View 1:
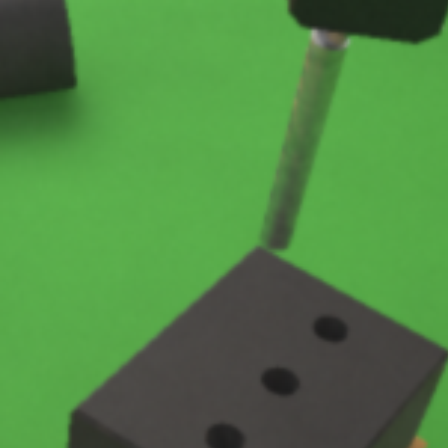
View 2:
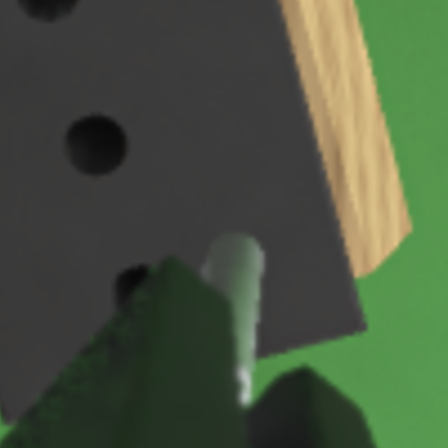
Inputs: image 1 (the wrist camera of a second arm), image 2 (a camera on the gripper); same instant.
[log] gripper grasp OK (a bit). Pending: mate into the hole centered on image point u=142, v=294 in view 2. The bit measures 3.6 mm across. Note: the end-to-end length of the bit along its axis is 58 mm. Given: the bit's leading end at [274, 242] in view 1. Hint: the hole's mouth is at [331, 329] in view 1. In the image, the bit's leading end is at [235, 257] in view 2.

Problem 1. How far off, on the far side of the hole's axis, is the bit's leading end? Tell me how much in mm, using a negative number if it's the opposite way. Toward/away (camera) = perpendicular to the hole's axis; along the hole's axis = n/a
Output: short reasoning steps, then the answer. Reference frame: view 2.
View 2: leading end at [235, 257], hole at [142, 294]
View 1: leading end at [274, 242], hole at [331, 329]
Let g be the gap along the axis, d the offset away from view 2's camera, and s the offset to the right in view 2
s ≈ 6.4 mm
In view 2 it looks -2.8 mm out along the axis: 0.33 g + 0.94 d - 0.07 s = -2.8
In view 1 it looks 7.3 mm out along the axis: 0.76 g + 0.54 d + 0.36 s = 7.3
Solving: g = 11.1 mm, d = -6.4 mm
So: -6.4
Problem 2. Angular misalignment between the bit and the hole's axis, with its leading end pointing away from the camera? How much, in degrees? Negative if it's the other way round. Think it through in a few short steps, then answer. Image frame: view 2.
If it were straight, the bit would be seen about 18° from end-on
It's seen about 15° from end-on
Its rear end leans 18 - 15 = 3° nearer to the camera, so its leading end points further from the camera
So: +3
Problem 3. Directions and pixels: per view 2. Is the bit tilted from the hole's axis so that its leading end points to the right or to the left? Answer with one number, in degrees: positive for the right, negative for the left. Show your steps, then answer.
Leading end at [235, 257]
10 mm back along its center line: [228, 300]
If it were straight, that would be at [239, 309]
The difference has a component of 11.4 px to the left
At about 16.63 px/mm, that's 11.4 / 16.63 = 0.7 mm
Its rear end leans asin(0.7 / 10) = 4° that way, so its leading end points to the right
So: +4
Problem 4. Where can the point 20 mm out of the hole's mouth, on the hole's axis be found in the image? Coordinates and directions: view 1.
[375, 189]
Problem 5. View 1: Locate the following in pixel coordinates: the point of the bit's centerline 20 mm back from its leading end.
[315, 90]
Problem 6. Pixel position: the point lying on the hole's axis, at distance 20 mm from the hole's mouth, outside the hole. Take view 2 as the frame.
[135, 401]
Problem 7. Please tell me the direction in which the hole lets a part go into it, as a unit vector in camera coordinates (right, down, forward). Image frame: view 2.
[0.00, -0.41, 0.91]
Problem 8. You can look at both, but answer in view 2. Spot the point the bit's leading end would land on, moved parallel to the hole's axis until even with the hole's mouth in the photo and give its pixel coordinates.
[230, 208]
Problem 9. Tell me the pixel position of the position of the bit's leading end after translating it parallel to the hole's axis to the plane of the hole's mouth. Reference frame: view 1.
[256, 316]
